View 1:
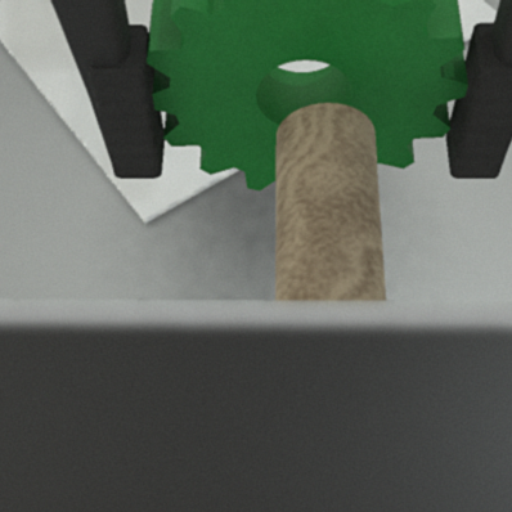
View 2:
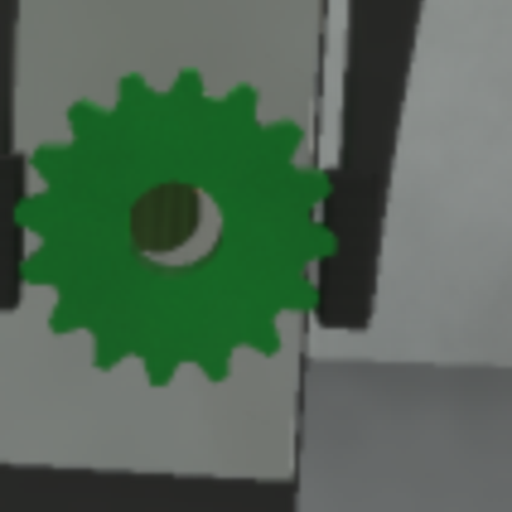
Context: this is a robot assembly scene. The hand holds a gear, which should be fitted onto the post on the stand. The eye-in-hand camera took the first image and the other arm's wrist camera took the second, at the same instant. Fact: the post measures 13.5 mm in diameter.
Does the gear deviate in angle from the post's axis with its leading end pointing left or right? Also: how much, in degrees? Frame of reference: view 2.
0°

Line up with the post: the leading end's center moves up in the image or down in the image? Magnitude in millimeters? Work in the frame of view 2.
up, 0.5 mm
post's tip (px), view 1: (325, 137)
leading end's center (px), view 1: (304, 96)
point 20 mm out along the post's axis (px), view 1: (322, 34)
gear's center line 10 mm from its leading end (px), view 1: (303, 46)
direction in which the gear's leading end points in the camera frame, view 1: [-0.02, 0.87, -0.50]
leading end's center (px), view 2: (175, 219)
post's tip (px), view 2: (157, 209)
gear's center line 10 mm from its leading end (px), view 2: (174, 228)
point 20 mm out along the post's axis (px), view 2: (154, 226)
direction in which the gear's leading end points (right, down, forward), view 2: [0.06, -0.12, 0.99]
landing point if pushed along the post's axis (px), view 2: (175, 213)
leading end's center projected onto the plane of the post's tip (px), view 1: (304, 139)
